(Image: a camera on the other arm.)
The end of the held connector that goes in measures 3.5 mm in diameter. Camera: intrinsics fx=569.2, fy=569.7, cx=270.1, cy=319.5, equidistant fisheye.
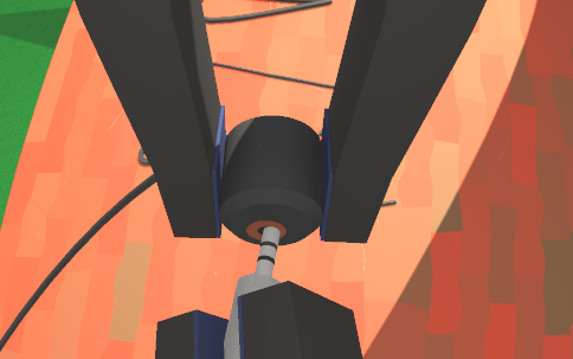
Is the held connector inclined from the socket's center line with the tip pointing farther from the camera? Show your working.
If it were straight, the held connector would be seen about 60° from end-on
It's seen about 54° from end-on
Its tail end leans 60 - 54 = 6° closer to the camera, so its tip points farther from the camera
Answer: yes
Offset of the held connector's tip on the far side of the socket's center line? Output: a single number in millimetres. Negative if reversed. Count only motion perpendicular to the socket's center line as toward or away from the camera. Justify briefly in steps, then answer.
Tip at (272, 230), socket at (266, 230)
Gap along the axis ≈ 2.4 mm
Pushed straight in, it lands at (272, 220)
Its miss has a component of 11.0 px closer to the camera
Scale that way ≈ 2.39 px/mm
Offset = 11.0 / 2.39 = 4.6 mm
Answer: -4.6
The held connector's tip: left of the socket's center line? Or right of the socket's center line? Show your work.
Tip at (272, 230), socket at (266, 230)
Gap along the axis ≈ 2.4 mm
Pushed straight in, it lands at (272, 220)
Its miss has a component of 5.9 px right
Scale that way ≈ 4.69 px/mm
Offset = 5.9 / 4.69 = 1.3 mm
Answer: right
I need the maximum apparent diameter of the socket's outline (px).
18
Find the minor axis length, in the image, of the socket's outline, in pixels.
9
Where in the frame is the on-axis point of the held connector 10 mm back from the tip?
(264, 269)
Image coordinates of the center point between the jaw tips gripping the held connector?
(255, 316)
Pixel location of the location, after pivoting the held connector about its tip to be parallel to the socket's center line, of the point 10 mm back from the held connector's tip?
(270, 273)
